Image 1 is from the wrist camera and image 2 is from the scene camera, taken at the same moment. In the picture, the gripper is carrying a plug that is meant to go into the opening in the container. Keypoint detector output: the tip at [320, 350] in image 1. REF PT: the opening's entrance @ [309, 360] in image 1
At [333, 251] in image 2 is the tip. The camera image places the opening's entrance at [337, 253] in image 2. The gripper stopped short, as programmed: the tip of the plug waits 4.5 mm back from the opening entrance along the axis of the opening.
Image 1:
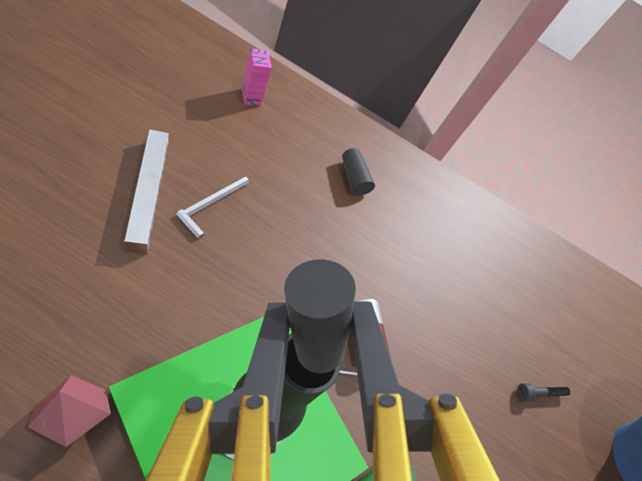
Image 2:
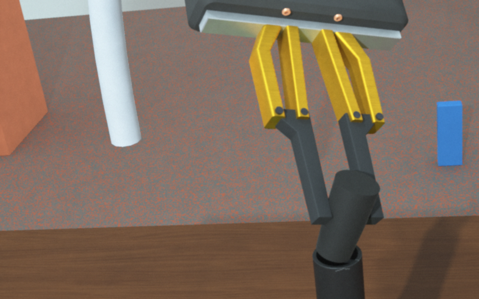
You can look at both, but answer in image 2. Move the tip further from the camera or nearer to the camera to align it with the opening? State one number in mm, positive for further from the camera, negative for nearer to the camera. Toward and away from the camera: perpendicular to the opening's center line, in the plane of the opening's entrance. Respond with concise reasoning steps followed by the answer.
Image 2: tip at [333, 251], opening at [337, 253]
Image 1: tip at [320, 350], opening at [309, 360]
Let g be the gap along the axis, d the offset away from image 2's camera, and s the offset to the right in image 2
s ≈ -2.0 mm
In image 2 it looks 1.5 mm out along the axis: 0.82 g + 0.57 d = 1.5
In image 1 it looks 5.7 mm out along the axis: 0.41 g - 0.86 d - 0.3 s = 5.7
Solving: g = 4.5 mm, d = -3.8 mm
Answer: 3.8
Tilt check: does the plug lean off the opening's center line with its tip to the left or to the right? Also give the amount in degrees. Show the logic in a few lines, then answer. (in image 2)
Tip at [333, 251]
30 mm back along its center line: [349, 206]
If it were straight, that would be at [329, 203]
The difference has a component of 19.8 px to the right
At about 1.92 px/mm, that's 19.8 / 1.92 = 10.3 mm
Its rear end leans asin(10.3 / 30) = 20° that way, so its tip points to the left
Answer: left, 20°
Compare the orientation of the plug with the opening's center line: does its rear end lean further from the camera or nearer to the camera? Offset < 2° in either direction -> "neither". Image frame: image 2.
neither
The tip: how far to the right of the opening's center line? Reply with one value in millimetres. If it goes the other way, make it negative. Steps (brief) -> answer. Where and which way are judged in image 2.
Tip at [333, 251], opening at [337, 253]
Gap along the axis ≈ 4.5 mm
Pushed straight in, it lands at [333, 258]
Its miss has a component of 3.6 px to the left
Scale that way ≈ 1.84 px/mm
Offset = 3.6 / 1.84 = 2.0 mm
Answer: -2.0
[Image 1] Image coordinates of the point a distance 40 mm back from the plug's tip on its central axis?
[320, 295]
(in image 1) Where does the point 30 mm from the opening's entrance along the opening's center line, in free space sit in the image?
[333, 335]
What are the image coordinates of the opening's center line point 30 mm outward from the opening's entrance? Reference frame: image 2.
[333, 207]
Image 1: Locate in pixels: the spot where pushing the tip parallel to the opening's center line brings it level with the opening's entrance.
[317, 354]
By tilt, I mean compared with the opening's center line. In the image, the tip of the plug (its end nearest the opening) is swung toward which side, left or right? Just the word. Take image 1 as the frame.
right
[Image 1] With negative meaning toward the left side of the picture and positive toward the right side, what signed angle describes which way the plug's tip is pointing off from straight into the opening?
+18°
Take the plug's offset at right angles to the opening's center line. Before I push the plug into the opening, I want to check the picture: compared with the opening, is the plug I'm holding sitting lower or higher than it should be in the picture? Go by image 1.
higher
